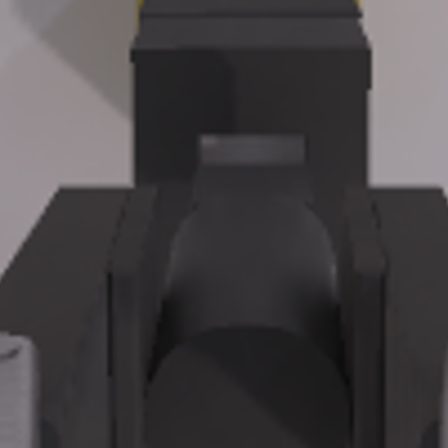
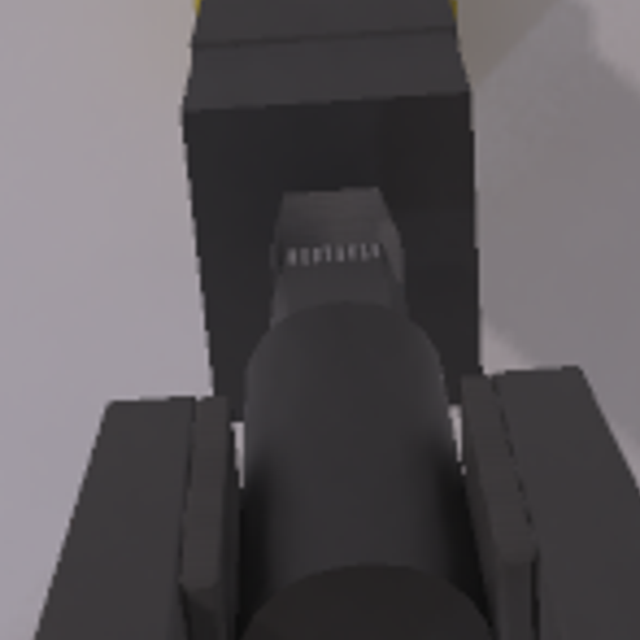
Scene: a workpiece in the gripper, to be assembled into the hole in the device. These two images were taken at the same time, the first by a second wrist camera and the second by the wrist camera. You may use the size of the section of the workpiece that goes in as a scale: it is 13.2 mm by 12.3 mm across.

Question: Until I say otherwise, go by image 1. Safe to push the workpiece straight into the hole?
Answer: Yes. It's lined up and straight, so push it straight in.
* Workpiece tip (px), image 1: x=253, y=222
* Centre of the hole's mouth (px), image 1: x=253, y=193
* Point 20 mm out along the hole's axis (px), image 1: x=254, y=241
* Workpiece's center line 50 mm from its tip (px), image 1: x=248, y=385
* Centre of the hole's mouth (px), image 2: x=336, y=258
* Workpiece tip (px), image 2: x=338, y=311
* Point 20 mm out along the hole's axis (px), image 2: x=339, y=340
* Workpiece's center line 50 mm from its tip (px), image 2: x=361, y=607
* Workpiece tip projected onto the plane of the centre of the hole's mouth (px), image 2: x=336, y=259
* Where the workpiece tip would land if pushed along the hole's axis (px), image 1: x=252, y=192
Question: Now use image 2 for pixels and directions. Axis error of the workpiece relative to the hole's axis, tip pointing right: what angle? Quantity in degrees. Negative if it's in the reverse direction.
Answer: -1
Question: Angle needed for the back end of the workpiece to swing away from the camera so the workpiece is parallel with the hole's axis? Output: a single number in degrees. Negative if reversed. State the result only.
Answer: 0
